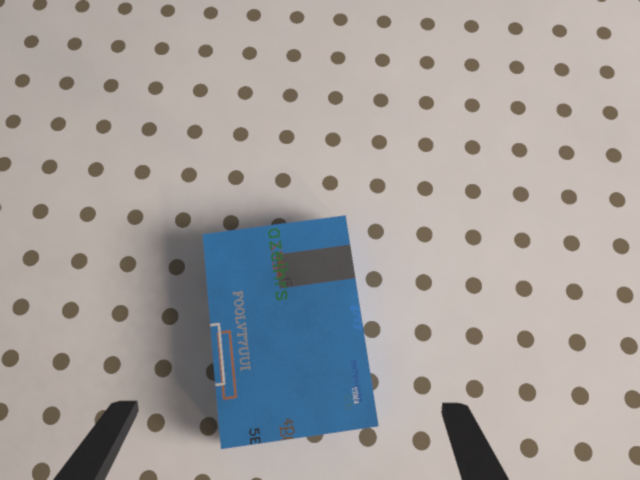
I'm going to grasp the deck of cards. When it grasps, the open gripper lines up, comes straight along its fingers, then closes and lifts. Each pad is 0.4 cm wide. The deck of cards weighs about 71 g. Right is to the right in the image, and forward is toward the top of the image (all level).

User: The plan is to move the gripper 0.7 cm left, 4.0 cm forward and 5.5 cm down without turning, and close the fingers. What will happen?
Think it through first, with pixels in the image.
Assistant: Open fingertips: (173, 299) and (390, 300)
Their height above the table: 1.0 cm
Way in: clear.
The fingers overlap it by 1.0 cm from their tips.
Width at the pads: 6.2 cm
Once gripped, the pads press on it about 10° from head-on.
Weight: about 71 g
Center of mass: (288, 327)
The pads can hold that.
Answer: It's held firmly, and lifts cleanly.

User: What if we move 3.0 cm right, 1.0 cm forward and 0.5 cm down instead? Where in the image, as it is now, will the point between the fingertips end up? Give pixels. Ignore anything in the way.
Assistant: (385, 370)

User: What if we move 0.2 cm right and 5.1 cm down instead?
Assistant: (303, 399)

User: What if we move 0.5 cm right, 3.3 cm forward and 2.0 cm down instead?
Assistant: (308, 305)
